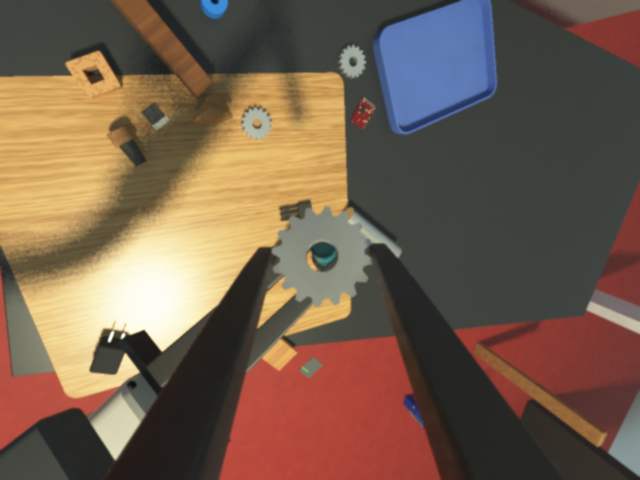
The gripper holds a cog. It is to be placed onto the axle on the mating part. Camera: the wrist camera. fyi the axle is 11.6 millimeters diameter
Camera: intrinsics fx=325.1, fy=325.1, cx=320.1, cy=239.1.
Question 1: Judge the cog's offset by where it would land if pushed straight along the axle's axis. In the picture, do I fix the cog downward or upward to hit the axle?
Fix it upward in the picture.
